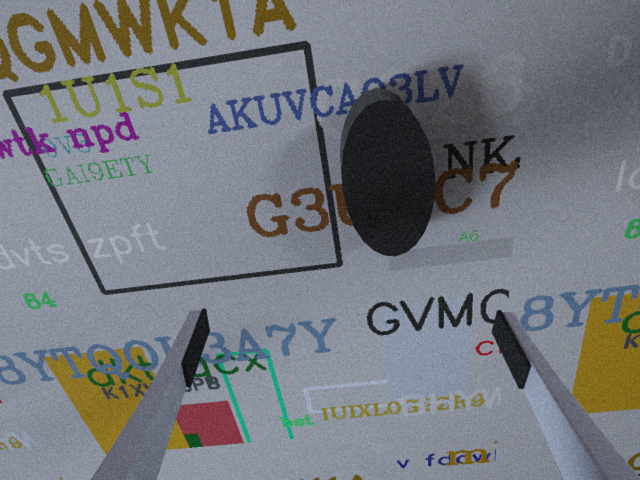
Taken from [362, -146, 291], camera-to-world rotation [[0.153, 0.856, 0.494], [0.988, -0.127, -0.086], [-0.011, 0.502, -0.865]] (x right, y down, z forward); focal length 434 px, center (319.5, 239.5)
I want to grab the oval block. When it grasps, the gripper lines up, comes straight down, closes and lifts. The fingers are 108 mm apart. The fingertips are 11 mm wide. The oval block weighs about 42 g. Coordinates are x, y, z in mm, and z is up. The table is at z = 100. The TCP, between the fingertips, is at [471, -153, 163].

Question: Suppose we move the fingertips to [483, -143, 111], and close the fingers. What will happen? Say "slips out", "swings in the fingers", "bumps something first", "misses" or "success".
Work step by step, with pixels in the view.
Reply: Open fingertips: [259, 265] and [478, 266]
Their height above the table: 11 mm
Way in: clear.
Between the pads: nothing. They close 7 mm to the side of it.
Answer: misses
